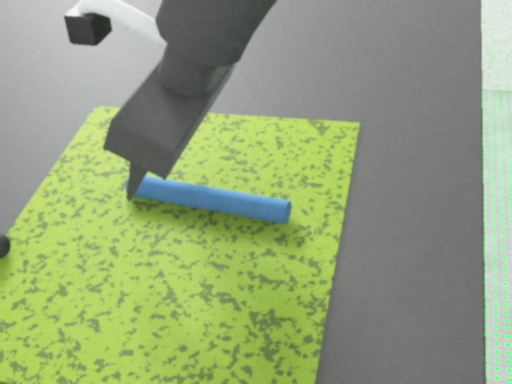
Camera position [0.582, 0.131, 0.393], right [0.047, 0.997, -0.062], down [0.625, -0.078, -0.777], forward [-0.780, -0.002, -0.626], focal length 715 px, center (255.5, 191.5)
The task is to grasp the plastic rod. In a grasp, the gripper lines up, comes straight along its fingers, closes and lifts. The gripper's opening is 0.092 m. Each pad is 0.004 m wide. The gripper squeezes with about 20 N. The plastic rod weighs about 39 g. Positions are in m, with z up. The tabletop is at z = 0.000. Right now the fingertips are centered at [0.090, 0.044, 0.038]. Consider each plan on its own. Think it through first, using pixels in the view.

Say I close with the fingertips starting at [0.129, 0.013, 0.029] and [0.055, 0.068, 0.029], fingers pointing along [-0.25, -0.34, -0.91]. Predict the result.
Open fingertips: [113, 203] and [183, 146]
Their height above the table: 0.029 m
Way in: clear.
Between the pads: nothing. They close 0.010 m short of it.
Answer: The fingers miss it, and close on air.

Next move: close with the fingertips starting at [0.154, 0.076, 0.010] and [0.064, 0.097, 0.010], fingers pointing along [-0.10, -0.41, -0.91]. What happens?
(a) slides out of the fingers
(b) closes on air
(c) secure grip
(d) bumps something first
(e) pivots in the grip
Open fingertips: [192, 235] and [218, 166]
Their height above the table: 0.010 m
Way in: clear.
The fingers overlap it by 0.012 m from their tips.
Width at the pads: 0.019 m
Once gripped, the pads press on it about 10° from head-on.
Weight: about 39 g
Center of mass: [206, 198]
The pads can hold that.
Answer: c

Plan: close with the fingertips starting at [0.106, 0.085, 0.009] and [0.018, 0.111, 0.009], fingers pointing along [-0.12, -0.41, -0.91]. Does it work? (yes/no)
Open fingertips: [204, 198] and [232, 137]
Their height above the table: 0.009 m
Way in: a finger hits the plastic rod at [210, 190].
Answer: no

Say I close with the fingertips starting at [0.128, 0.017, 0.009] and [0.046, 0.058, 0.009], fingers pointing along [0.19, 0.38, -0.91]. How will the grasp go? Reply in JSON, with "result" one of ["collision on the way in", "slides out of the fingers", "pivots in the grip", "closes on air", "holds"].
Open fingertips: [122, 221] and [176, 159]
Their height above the table: 0.009 m
Way in: clear.
The fingers overlap it by 0.013 m from their tips.
Width at the pads: 0.019 m
Once gripped, the pads press on it about 5° from head-on.
Weight: about 39 g
Center of mass: [206, 198]
The pads can hold that.
Answer: {"result": "holds"}
